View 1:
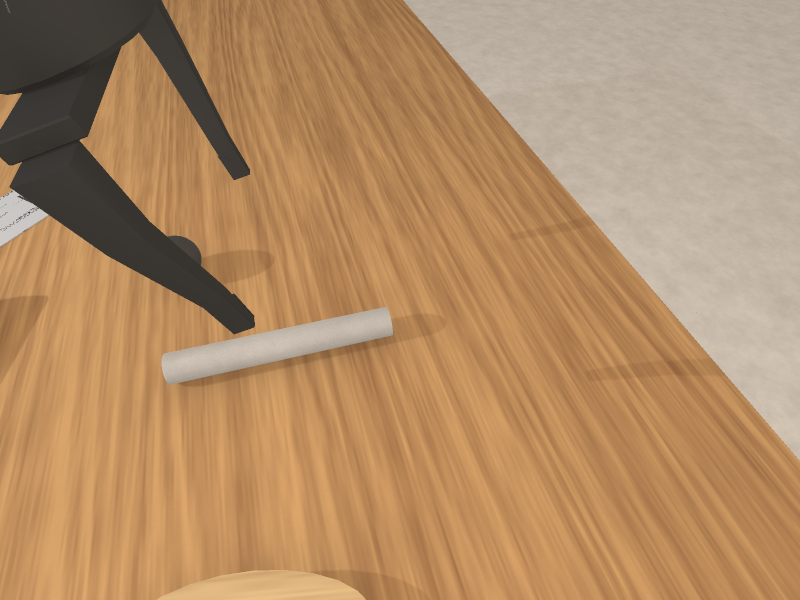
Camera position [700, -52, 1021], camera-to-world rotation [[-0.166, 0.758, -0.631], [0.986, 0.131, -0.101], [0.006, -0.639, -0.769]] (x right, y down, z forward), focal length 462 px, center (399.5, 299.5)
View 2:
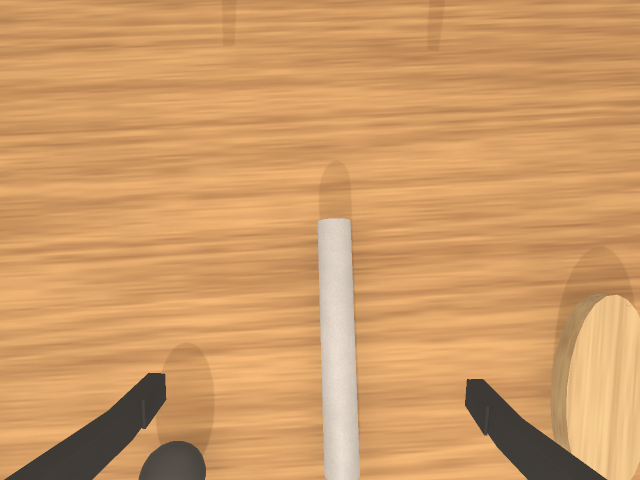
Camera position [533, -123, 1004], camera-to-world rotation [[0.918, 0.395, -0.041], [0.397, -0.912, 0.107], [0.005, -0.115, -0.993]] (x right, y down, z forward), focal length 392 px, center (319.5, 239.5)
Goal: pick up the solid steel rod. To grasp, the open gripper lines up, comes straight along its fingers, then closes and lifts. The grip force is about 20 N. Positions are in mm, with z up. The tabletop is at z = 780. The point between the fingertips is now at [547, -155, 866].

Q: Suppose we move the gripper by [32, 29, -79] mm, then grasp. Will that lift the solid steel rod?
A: Yes

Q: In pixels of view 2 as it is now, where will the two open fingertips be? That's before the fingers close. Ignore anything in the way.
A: [298, 322] and [484, 326]
